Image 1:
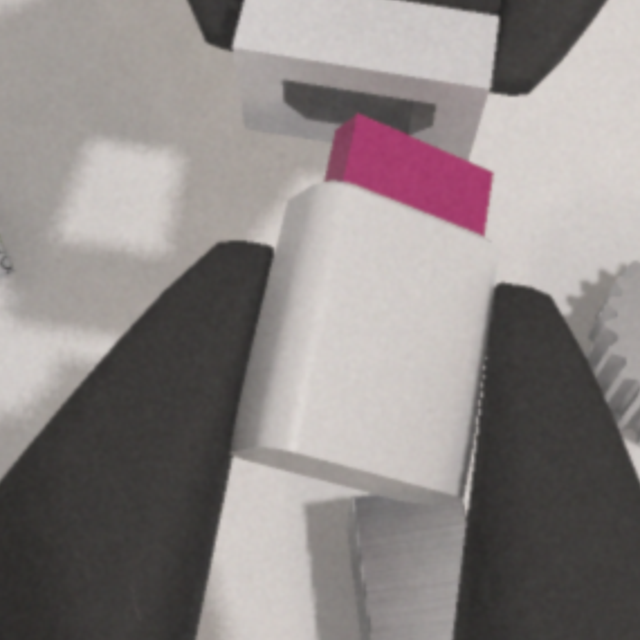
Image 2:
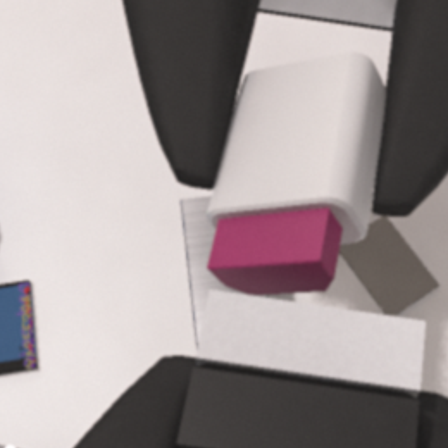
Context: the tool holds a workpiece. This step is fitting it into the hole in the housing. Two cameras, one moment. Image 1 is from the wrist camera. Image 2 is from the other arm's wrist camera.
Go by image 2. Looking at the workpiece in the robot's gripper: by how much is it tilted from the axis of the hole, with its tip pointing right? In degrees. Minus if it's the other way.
-1
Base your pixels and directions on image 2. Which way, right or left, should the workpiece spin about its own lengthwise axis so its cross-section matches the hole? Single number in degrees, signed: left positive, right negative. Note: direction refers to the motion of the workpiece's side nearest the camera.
-27
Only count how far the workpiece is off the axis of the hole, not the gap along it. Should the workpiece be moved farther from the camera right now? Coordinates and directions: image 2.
Yes
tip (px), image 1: (407, 154)
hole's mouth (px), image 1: (358, 110)
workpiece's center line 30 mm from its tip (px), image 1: (363, 395)
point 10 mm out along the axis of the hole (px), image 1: (345, 180)
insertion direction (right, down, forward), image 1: [0.14, -0.89, 0.44]
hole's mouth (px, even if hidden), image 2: (313, 334)
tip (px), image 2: (274, 280)
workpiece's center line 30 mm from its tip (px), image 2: (305, 126)
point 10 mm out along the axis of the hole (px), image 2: (321, 277)
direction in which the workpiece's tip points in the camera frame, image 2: [-0.16, 0.89, -0.44]
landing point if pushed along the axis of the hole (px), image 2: (267, 319)
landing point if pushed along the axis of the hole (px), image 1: (415, 107)
